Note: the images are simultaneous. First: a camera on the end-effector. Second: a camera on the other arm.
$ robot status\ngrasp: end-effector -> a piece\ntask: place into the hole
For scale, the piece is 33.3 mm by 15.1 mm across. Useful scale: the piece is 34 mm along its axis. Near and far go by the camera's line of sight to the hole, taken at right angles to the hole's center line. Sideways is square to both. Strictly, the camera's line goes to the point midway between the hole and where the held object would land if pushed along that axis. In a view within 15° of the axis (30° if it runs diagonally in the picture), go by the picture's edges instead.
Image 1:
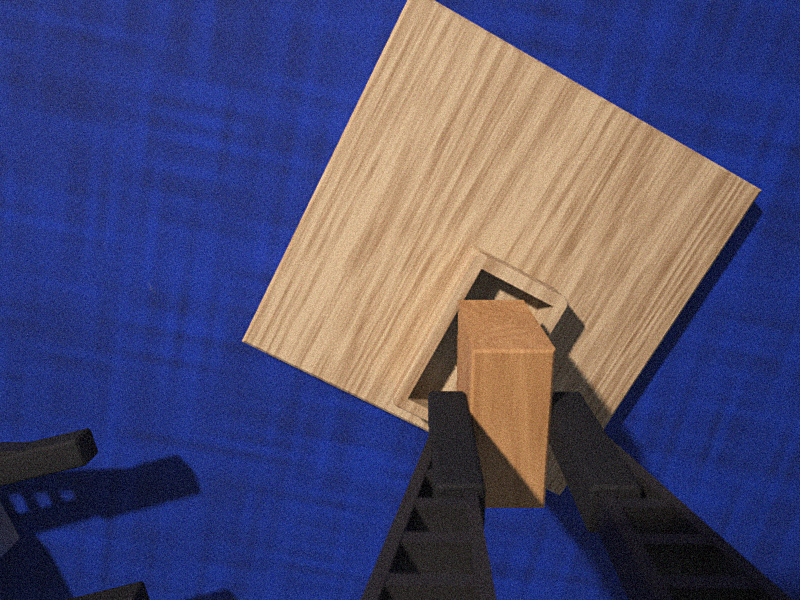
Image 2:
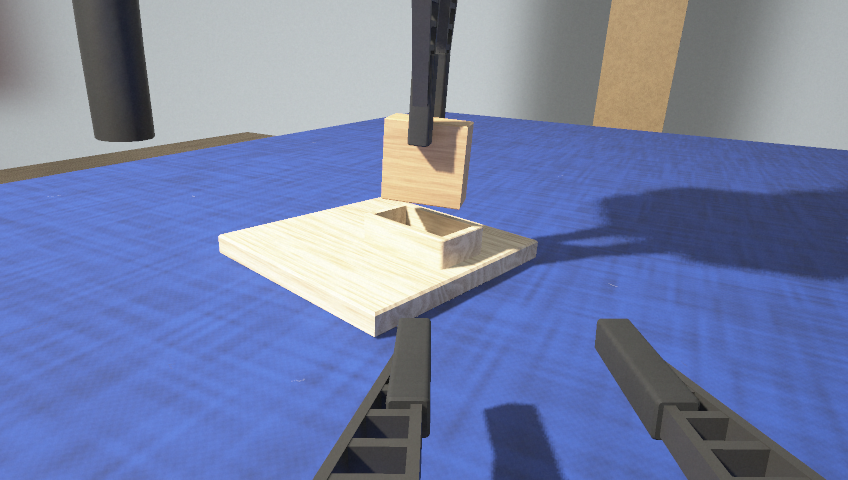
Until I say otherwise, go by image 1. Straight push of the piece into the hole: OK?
No. Roll the piece 28° clockwise, as seen from its rear end. Then slide it straight in.
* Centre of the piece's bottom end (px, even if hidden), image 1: (488, 365)
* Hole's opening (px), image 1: (479, 353)
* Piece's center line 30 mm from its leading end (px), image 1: (507, 424)
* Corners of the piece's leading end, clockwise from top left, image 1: (460, 301), (520, 301), (514, 425), (457, 425)
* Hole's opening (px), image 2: (422, 219)
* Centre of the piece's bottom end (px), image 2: (423, 199)
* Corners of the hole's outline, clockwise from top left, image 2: (373, 214), (406, 205), (473, 225), (441, 236)
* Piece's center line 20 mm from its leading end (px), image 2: (427, 152)
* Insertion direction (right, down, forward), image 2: [-0.04, 0.94, 0.34]
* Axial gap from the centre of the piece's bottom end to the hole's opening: 9 mm
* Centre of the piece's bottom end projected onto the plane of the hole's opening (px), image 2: (423, 219)
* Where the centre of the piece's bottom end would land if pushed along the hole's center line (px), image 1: (483, 353)
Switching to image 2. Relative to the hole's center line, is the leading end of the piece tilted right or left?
Left
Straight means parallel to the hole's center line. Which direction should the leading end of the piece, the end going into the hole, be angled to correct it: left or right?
right
